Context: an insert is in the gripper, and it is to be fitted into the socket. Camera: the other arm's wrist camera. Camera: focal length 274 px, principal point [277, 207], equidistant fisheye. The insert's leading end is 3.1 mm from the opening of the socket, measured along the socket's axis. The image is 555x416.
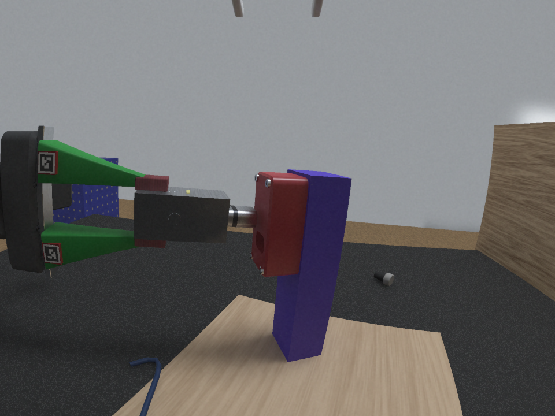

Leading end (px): [253, 217]
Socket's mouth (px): [259, 241]
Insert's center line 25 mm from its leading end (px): [223, 215]
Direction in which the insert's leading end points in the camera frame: [0.94, 0.06, 0.35]
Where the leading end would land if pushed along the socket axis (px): [257, 217]
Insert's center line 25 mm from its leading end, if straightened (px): [223, 217]

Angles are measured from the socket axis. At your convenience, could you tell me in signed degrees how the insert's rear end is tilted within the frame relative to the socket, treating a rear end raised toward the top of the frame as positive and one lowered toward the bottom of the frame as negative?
+3°

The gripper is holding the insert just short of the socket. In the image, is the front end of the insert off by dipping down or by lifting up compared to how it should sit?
down

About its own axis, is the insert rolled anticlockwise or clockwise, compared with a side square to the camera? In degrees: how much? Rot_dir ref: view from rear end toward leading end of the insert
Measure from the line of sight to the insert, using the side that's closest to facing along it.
15° clockwise

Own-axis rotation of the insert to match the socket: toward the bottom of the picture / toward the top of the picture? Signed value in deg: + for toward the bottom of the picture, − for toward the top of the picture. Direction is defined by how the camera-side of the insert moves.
-1

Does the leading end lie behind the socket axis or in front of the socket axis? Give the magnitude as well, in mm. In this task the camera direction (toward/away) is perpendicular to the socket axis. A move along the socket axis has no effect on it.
Hard to tell from this view: probably between 0.0 mm and 13.0 mm behind. A closer look or another angle would help.
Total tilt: 3°
